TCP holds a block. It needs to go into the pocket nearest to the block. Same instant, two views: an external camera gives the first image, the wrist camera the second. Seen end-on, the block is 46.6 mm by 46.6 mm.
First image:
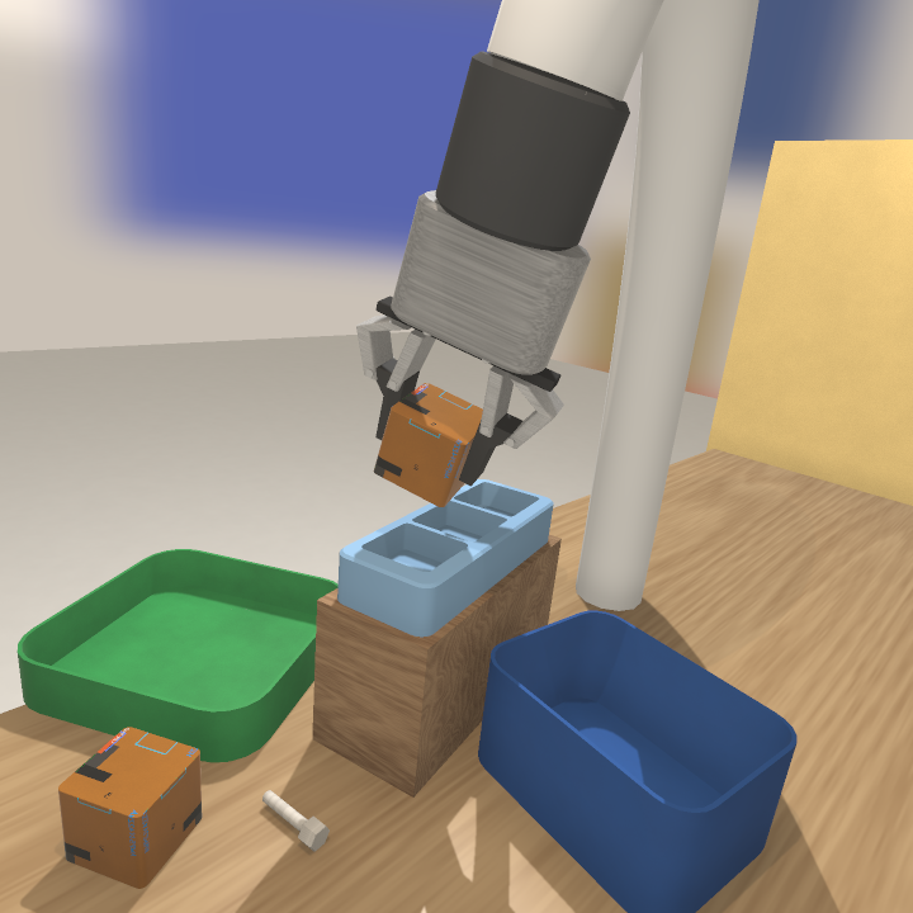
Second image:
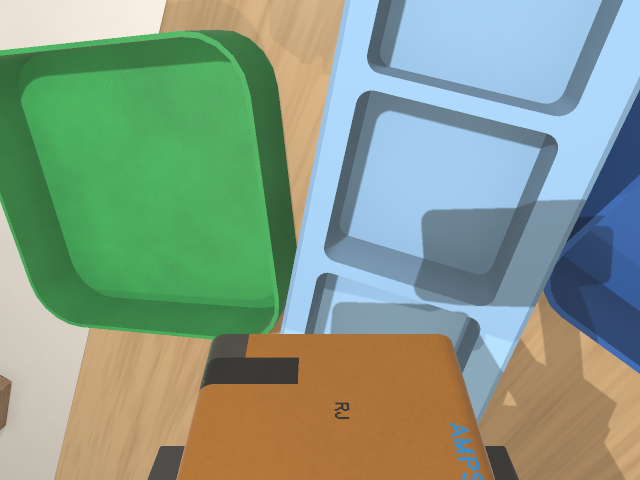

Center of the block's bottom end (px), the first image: x=424, y=473
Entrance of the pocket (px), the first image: x=415, y=545
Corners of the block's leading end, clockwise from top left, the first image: x=371, y=472, x=408, y=440, x=473, y=473, x=442, y=509
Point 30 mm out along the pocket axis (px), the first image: x=419, y=498
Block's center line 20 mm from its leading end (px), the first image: x=433, y=445
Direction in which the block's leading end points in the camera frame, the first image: [-0.29, 0.80, 0.53]
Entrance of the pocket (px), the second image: x=378, y=359
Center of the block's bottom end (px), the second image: x=330, y=411
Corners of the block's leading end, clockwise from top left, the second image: x=208, y=333, x=455, y=333, x=425, y=472, x=233, y=472
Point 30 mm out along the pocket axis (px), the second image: x=358, y=434
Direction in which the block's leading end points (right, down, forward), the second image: [0.00, -0.55, 0.83]
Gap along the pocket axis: 4.00 cm
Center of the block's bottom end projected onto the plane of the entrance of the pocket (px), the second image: x=365, y=313
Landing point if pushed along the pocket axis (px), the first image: x=418, y=534
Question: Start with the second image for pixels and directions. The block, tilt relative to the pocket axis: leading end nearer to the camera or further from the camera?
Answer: Nearer
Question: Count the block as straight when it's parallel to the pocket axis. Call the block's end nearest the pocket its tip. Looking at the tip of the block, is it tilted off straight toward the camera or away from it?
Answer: Toward
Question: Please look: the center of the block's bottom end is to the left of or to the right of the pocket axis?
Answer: Left
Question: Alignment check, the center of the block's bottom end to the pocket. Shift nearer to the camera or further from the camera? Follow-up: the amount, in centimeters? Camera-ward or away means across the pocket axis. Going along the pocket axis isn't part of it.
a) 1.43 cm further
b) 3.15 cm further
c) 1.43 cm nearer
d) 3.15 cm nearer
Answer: a
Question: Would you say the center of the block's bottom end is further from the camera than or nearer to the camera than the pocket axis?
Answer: Nearer
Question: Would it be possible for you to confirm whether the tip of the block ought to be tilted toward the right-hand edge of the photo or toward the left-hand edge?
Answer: It ought to be tilted toward the right-hand edge.
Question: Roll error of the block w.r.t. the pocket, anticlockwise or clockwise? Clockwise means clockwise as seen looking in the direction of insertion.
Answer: Anticlockwise
